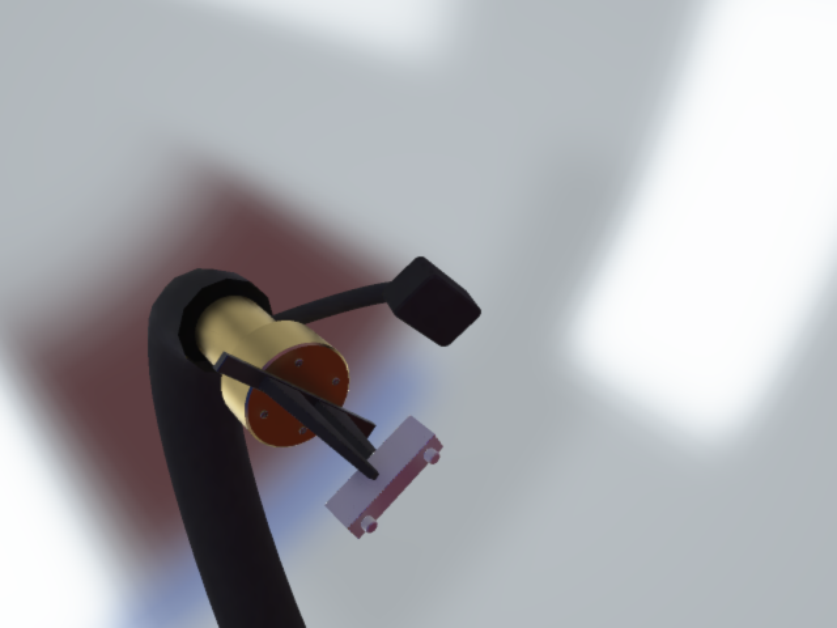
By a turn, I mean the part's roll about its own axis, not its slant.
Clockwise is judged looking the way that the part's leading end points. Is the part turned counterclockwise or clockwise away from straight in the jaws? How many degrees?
Counterclockwise, 17.0 degrees
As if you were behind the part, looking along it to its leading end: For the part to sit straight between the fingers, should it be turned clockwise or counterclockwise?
Clockwise
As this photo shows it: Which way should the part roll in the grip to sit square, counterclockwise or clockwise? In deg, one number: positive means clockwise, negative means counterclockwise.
-17.0
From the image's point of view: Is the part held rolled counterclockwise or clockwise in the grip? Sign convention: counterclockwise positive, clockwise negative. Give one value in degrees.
-17.0
